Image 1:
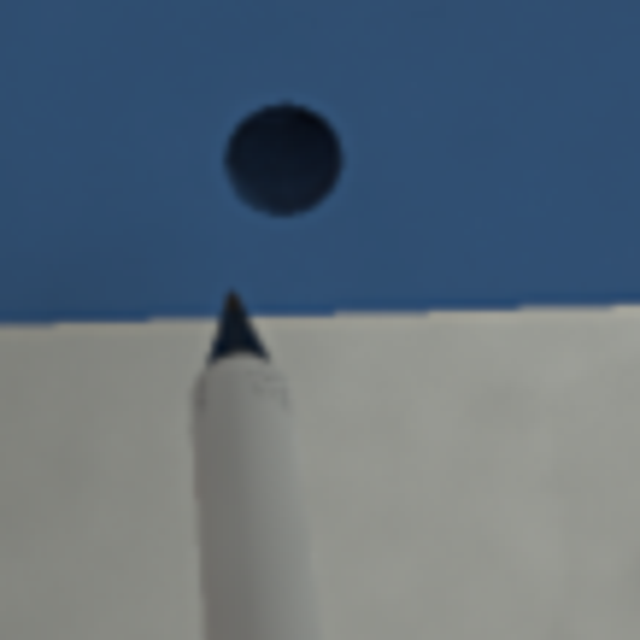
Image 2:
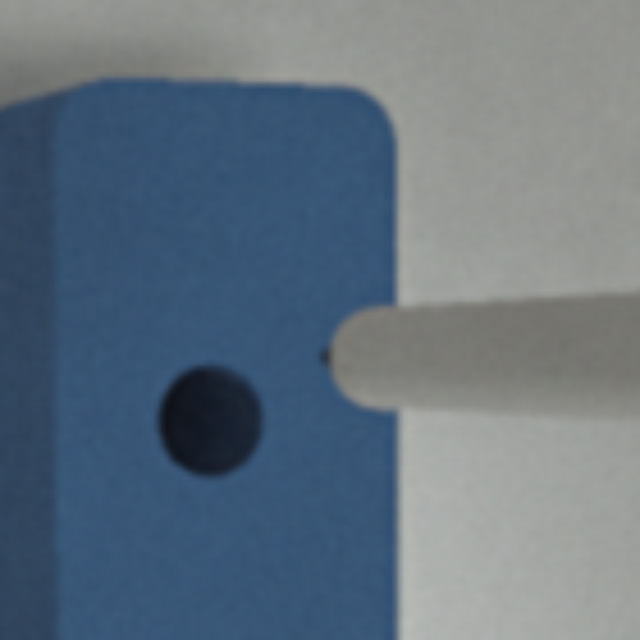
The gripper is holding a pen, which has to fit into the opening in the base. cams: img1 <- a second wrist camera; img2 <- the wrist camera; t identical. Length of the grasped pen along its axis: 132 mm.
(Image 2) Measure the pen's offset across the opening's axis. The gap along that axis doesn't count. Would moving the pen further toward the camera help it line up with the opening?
No

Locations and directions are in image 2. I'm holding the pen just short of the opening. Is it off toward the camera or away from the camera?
It's off toward the camera.

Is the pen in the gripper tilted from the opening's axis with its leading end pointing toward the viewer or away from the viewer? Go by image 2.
away

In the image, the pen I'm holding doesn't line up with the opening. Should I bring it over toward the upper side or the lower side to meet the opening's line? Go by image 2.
lower

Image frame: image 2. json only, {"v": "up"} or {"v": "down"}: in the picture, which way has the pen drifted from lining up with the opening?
{"v": "up"}

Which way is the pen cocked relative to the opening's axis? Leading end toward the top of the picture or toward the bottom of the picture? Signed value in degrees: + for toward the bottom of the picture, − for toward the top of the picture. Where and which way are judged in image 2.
0
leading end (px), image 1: (232, 294)
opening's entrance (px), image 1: (283, 160)
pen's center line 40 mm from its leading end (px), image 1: (258, 589)
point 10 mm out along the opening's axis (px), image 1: (290, 198)
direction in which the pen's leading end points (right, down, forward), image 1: [-0.02, -0.46, 0.89]
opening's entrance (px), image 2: (211, 420)
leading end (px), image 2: (324, 357)
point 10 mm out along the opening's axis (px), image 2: (251, 423)
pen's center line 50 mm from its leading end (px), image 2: (526, 357)
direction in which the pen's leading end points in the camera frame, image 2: [-0.26, 0.00, 0.97]
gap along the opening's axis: 28.9 mm
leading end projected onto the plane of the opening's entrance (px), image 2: (198, 357)
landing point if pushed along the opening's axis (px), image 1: (217, 175)
